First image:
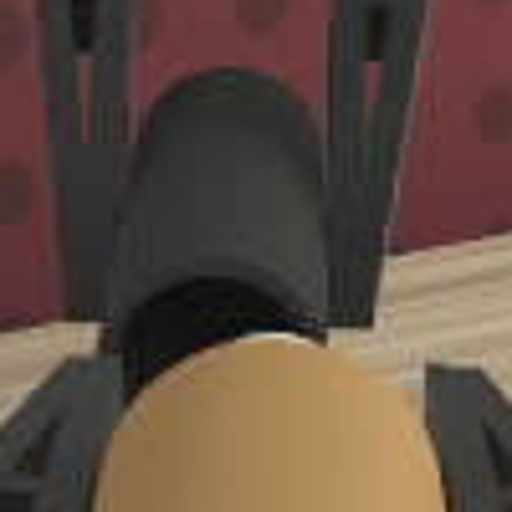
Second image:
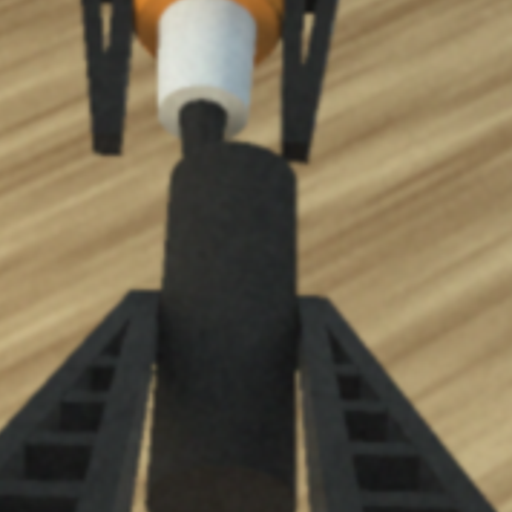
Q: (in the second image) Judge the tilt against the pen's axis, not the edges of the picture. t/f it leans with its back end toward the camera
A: true

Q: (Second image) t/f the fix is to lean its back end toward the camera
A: false

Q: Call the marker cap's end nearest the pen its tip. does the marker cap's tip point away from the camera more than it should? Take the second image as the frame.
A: yes

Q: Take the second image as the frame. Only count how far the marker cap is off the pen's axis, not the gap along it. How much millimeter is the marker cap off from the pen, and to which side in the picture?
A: 4.0 mm to the right

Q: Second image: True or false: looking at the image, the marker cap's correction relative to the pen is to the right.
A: False
